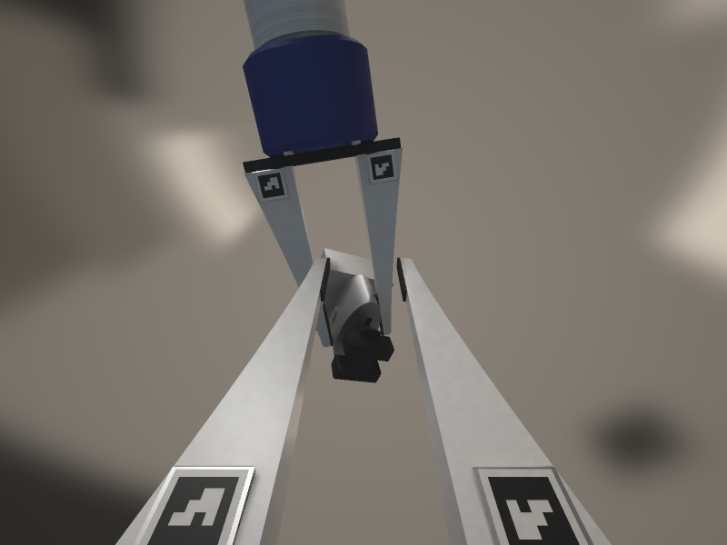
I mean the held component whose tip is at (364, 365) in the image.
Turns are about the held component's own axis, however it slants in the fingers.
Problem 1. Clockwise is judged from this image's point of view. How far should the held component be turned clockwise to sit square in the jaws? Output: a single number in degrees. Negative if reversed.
-28
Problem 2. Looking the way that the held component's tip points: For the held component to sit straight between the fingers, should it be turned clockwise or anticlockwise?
Clockwise
